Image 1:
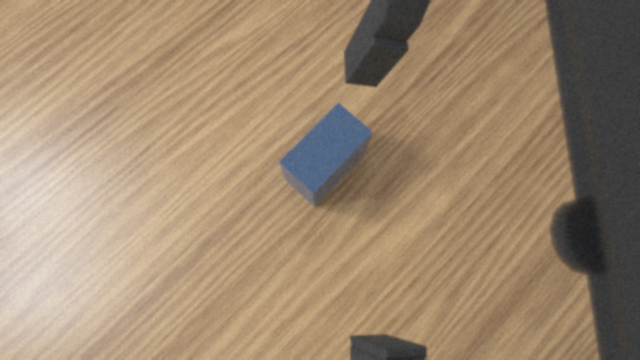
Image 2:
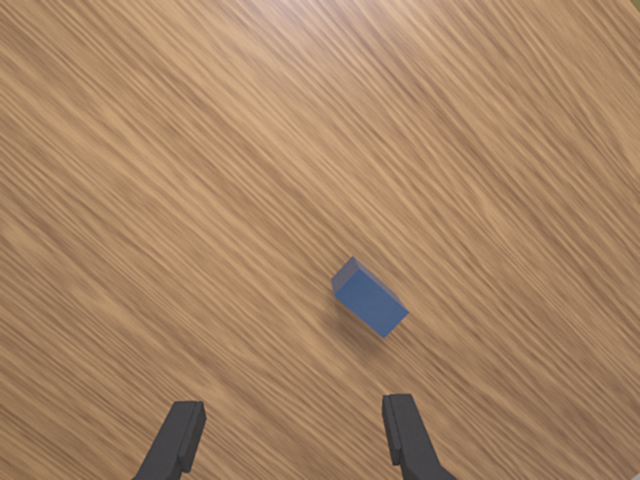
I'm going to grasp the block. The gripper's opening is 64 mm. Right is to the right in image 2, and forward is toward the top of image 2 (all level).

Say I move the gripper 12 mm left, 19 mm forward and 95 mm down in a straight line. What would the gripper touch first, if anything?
The block
